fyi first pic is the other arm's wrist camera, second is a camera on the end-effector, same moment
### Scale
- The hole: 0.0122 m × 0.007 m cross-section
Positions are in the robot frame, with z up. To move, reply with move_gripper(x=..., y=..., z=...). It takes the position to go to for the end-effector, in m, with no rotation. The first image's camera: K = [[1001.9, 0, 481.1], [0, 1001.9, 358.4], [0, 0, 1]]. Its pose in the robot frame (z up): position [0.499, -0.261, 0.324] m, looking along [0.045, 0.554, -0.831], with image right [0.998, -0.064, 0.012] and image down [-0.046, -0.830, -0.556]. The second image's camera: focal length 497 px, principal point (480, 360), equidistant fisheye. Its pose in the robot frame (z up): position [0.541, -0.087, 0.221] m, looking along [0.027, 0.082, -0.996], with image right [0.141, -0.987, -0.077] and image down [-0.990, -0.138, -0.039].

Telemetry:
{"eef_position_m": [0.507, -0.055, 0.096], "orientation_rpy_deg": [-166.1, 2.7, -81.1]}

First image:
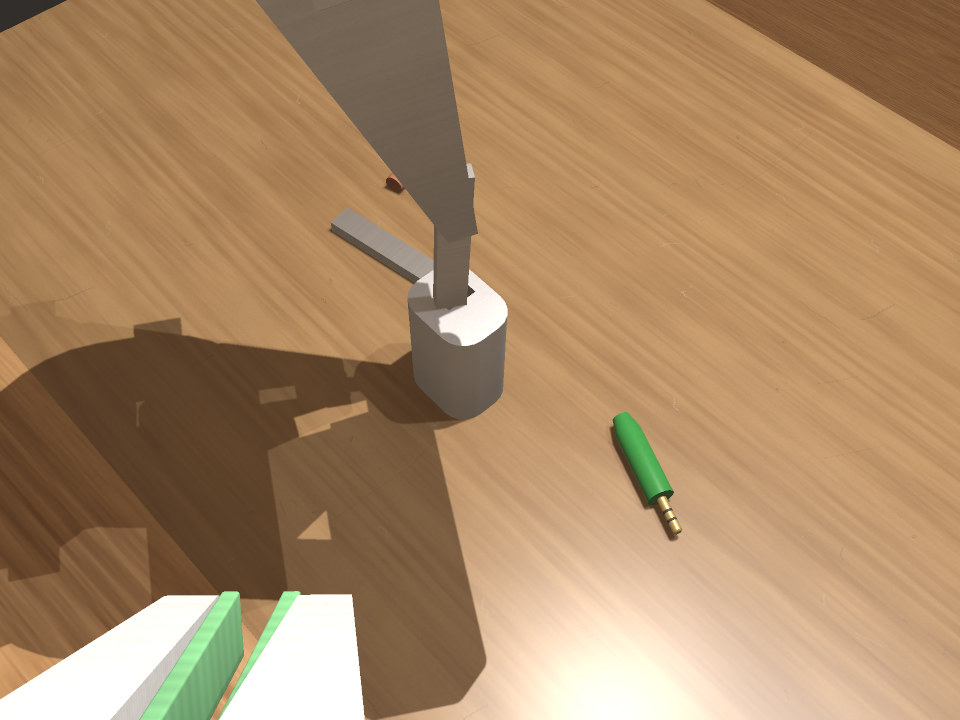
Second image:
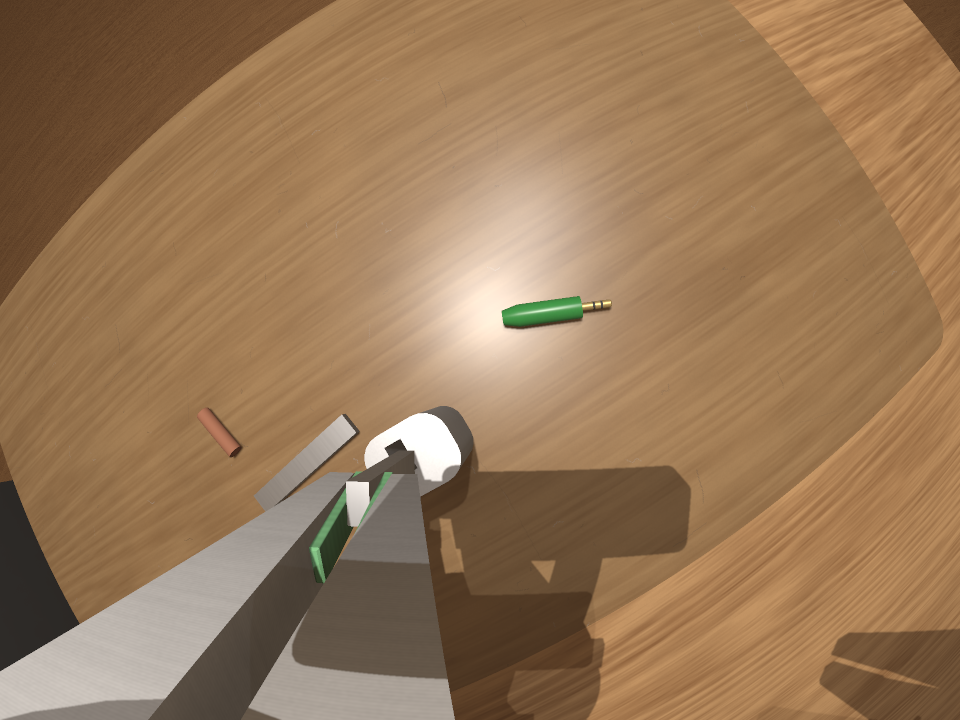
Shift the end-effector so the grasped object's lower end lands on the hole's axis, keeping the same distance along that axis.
move_gripper(x=0.509, y=-0.052, z=0.096)

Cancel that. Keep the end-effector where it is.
move_gripper(x=0.507, y=-0.055, z=0.096)
